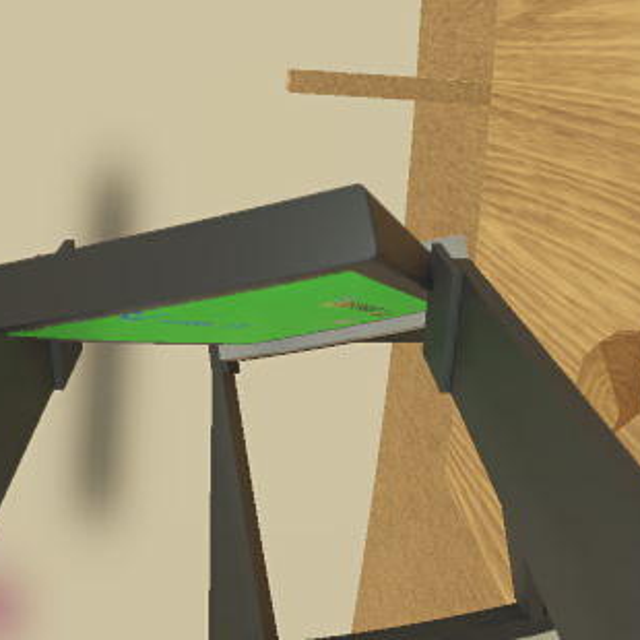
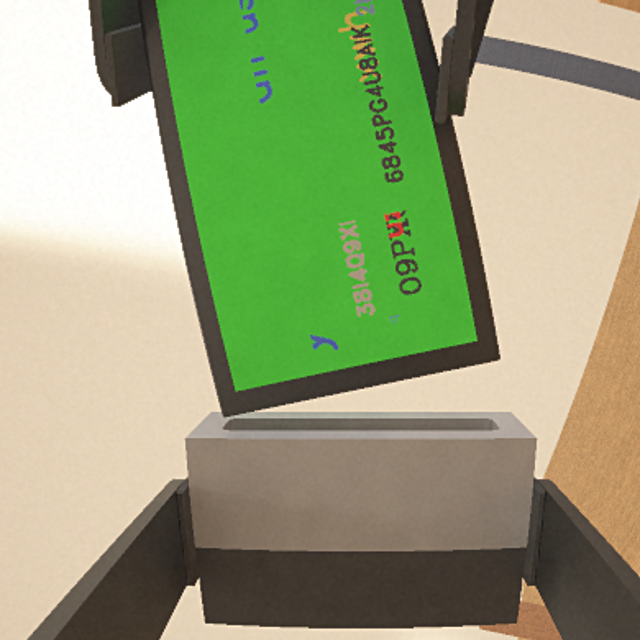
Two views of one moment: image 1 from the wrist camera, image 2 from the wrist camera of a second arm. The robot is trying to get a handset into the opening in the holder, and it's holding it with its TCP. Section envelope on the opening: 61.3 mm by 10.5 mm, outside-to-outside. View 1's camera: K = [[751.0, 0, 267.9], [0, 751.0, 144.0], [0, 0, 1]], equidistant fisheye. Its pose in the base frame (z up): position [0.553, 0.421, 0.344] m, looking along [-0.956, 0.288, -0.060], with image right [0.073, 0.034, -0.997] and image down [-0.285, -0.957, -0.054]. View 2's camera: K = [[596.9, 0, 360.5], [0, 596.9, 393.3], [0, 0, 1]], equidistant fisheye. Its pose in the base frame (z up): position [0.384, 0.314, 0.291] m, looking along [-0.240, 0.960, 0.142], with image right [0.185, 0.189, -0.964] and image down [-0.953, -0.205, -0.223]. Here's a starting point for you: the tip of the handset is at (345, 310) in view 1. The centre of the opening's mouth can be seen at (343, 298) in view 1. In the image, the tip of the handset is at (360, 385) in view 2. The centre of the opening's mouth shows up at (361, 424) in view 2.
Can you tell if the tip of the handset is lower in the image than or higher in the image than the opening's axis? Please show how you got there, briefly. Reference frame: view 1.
Tip at (345, 310), opening at (343, 298)
Gap along the axis ≈ 9.8 mm
Pushed straight in, it lands at (345, 313)
Its miss has a component of 15.3 px down in the image
Scale that way ≈ 3.54 px/mm
Offset = 15.3 / 3.54 = 4.3 mm
Final answer: Lower

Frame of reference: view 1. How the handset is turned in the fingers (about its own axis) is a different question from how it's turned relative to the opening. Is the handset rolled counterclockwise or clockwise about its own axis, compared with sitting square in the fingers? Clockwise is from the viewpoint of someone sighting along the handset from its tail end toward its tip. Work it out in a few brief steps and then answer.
Across its tip, its midline runs from (342, 294) to (347, 327)
Square in the fingers, that would run from (344, 294) to (345, 327)
So it's rolled about 10° counterclockwise
Final answer: Counterclockwise

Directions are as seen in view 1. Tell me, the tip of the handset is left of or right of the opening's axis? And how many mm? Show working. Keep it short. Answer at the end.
Tip at (345, 310), opening at (343, 298)
Gap along the axis ≈ 9.8 mm
Pushed straight in, it lands at (345, 313)
Its miss has a component of 2.0 px right
Scale that way ≈ 3.57 px/mm
Offset = 2.0 / 3.57 = 0.6 mm
Final answer: Right, 0.6 mm

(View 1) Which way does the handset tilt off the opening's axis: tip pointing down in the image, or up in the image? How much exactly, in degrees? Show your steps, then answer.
Tip at (345, 310)
50 mm back along its center line: (290, 301)
If it were straight, that would be at (341, 292)
The difference has a component of 7.2 px down in the image
At about 4.9 px/mm, that's 7.2 / 4.9 = 1.5 mm
Its tail end leans asin(1.5 / 50) = 2° that way, so its tip points up in the image
Final answer: Up, 2°

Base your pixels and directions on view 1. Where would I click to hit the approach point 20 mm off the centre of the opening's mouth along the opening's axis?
(341, 291)

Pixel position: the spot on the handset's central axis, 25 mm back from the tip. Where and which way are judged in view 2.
(335, 269)

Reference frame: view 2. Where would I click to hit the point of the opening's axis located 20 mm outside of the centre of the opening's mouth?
(361, 334)

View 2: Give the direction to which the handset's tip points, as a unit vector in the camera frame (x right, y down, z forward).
[0.21, 0.96, 0.20]

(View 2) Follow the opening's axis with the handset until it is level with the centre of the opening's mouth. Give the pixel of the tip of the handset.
(360, 429)
